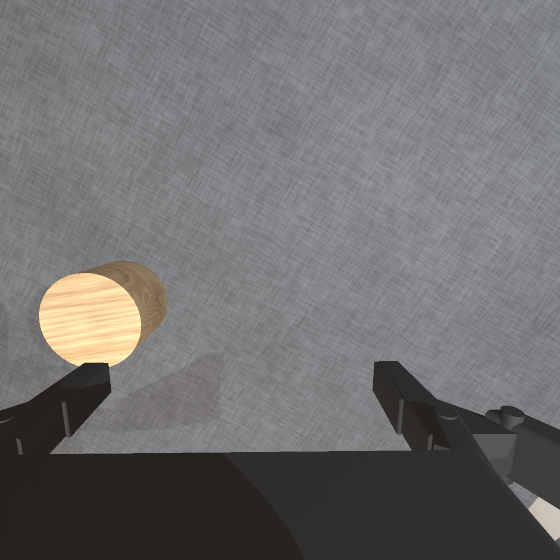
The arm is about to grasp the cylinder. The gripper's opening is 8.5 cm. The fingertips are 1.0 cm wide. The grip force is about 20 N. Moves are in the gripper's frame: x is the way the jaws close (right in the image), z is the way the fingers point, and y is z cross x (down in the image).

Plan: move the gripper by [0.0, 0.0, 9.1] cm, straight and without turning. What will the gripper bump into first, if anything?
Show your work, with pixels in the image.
Path of the gripper's tip: [242, 376] to [256, 301]
Height above the table: 11.8 cm to 2.7 cm
Nothing is in the way.
Answer: Nothing

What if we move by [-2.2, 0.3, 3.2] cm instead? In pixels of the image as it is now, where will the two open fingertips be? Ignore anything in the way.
[94, 345] and [297, 344]

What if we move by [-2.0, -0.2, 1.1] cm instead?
[67, 356] and [308, 355]

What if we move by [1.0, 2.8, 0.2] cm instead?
[151, 449] and [395, 447]

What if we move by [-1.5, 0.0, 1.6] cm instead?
[89, 356] and [319, 355]

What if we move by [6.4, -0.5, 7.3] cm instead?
[294, 302] and [450, 302]

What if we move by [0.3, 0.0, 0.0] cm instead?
[120, 377] and [382, 375]

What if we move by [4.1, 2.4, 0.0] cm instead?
[240, 440] and [488, 438]
